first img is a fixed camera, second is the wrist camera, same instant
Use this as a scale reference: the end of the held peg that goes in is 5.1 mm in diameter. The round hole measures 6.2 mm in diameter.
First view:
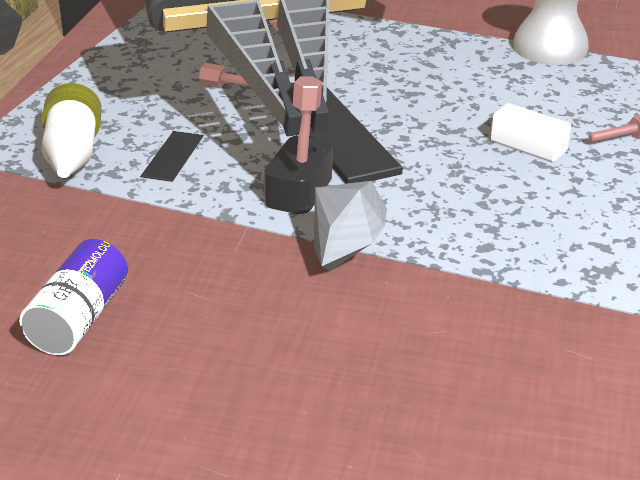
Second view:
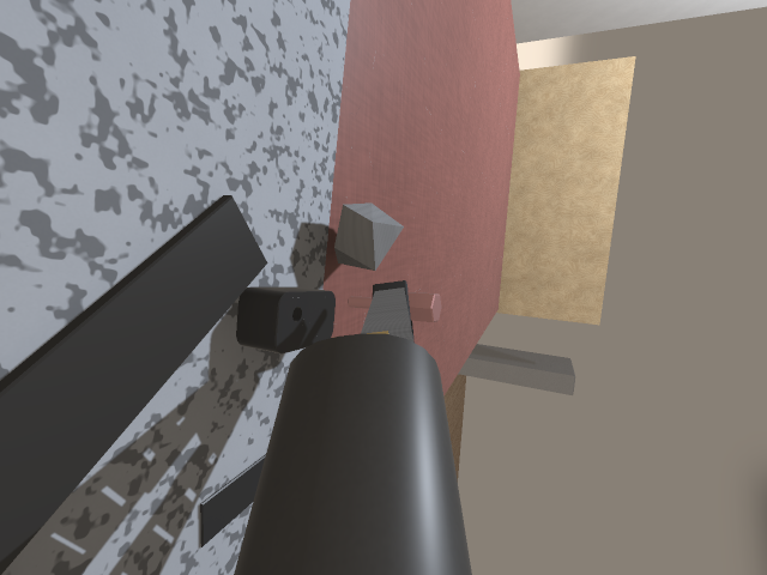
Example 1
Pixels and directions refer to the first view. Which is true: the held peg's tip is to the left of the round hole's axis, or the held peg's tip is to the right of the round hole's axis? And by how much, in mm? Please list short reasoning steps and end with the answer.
Leading end at (301, 161), round hole at (310, 149)
Gap along the axis ≈ 9.0 mm
Pushed straight in, it lands at (301, 177)
Its miss has a component of 8.9 px left
Scale that way ≈ 2.01 px/mm
Offset = 8.9 / 2.01 = 4.4 mm
Answer: 4.4 mm left
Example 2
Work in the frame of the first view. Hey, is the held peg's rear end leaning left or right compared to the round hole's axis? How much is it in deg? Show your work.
Leading end at (301, 161)
30 mm back along its center line: (306, 104)
If it were straight, that would be at (301, 106)
The difference has a component of 4.8 px right
At about 2.13 px/mm, that's 4.8 / 2.13 = 2.3 mm
Its rear end leans asin(2.3 / 30) = 4° that way, so its leading end points left
Answer: 4° right
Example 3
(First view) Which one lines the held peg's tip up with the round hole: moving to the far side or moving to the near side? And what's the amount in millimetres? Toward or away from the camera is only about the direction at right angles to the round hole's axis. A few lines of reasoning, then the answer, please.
The first view: leading end at (301, 161), round hole at (310, 149)
The second view: leading end at (349, 301), round hole at (297, 314)
Let g be the gap along the axis, d the offset away from the first view's camera, and s the offset to the right in the first view
s ≈ -4.4 mm
In the first view it looks -5.7 mm out along the axis: 0.87 g + 0.5 d = -5.7
In the second view it looks 22.1 mm out along the axis: 0.82 g - 0.5 d - 0.28 s = 22.1
Solving: g = 9.0 mm, d = -27.0 mm
Answer: 27.0 mm to the far side
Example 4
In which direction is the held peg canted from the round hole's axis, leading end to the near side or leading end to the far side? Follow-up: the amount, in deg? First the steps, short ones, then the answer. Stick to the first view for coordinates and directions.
If it were straight, the held peg would be seen about 59° from end-on
It's seen about 62° from end-on
Its rear end leans 62 - 59 = 3° to the far side, so its leading end points to the near side
Answer: 3° to the near side
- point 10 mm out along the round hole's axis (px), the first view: (310, 132)
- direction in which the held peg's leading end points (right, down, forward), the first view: [-0.08, 0.85, 0.52]
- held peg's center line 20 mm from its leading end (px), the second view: (388, 304)
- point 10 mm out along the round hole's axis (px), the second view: (318, 317)
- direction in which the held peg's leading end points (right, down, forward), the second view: [-0.89, -0.05, 0.45]
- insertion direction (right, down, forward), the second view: [-0.92, -0.10, 0.38]
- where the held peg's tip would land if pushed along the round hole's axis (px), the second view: (332, 299)
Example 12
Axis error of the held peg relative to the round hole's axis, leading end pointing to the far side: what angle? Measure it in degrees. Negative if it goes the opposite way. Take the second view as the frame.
+5
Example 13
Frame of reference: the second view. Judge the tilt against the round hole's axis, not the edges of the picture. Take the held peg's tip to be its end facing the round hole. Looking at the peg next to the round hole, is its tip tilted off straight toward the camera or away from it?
Its tip is tilted off away from the camera.
